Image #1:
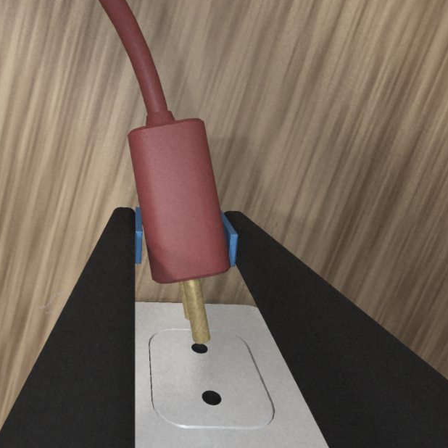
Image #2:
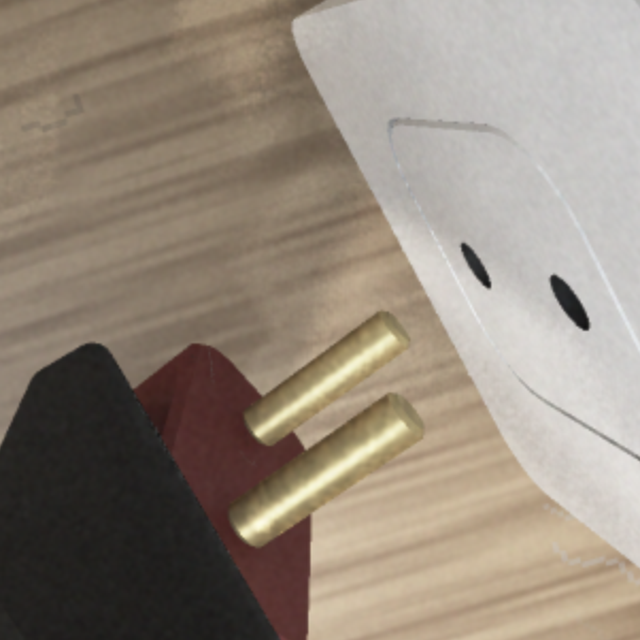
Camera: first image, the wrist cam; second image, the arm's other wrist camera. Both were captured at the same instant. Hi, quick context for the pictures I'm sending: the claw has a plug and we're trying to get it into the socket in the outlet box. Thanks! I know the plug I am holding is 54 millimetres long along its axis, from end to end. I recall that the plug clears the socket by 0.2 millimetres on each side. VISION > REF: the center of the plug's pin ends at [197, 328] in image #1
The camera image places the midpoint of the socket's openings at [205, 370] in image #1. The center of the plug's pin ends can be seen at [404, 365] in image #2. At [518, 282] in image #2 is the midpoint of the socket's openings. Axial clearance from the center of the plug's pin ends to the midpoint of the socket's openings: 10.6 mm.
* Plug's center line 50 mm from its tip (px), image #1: [165, 149]
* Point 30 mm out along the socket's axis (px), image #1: [213, 268]
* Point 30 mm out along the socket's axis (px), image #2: [197, 465]
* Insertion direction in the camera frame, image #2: [0.86, -0.50, -0.10]
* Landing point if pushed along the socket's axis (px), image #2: [516, 301]
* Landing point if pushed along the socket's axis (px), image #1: [194, 362]

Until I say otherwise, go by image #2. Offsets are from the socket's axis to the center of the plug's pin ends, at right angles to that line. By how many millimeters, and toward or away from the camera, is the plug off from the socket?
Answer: 3.7 mm away from the camera.

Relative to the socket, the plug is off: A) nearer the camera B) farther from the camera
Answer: B

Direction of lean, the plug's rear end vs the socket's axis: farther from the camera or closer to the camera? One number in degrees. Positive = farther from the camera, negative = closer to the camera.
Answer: 19

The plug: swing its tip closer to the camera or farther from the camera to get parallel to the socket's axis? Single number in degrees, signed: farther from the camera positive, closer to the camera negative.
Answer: 19

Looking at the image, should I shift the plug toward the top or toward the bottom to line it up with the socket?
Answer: Shift it toward the top of the image.

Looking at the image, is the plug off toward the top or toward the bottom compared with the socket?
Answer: It's off toward the bottom of the image.

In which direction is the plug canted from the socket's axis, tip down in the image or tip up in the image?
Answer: Up
